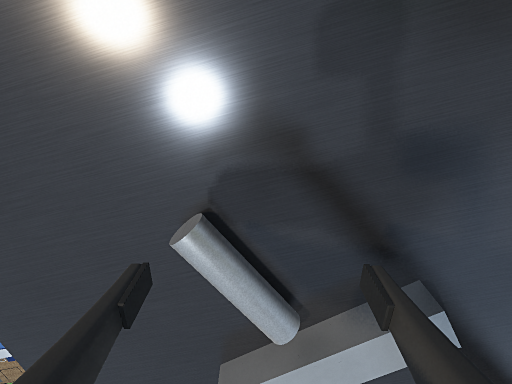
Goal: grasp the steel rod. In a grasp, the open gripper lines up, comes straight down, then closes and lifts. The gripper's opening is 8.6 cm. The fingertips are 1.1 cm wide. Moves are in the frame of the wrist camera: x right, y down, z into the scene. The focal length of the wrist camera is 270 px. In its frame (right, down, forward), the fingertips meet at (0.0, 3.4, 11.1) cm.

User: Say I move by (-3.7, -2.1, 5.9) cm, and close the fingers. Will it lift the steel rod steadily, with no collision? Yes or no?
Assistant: No

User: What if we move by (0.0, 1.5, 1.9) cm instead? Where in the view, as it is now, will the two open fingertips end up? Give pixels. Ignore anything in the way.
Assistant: (166, 292) and (345, 293)

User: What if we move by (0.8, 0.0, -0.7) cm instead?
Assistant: (164, 278) and (387, 280)

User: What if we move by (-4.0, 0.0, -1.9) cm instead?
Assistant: (13, 289) and (265, 291)

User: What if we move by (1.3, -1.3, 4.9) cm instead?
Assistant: (204, 227) and (350, 228)

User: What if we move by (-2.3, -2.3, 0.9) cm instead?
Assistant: (106, 215) and (300, 217)

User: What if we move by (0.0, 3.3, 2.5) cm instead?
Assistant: (170, 323) and (341, 324)

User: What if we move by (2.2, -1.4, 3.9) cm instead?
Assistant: (218, 225) and (373, 227)
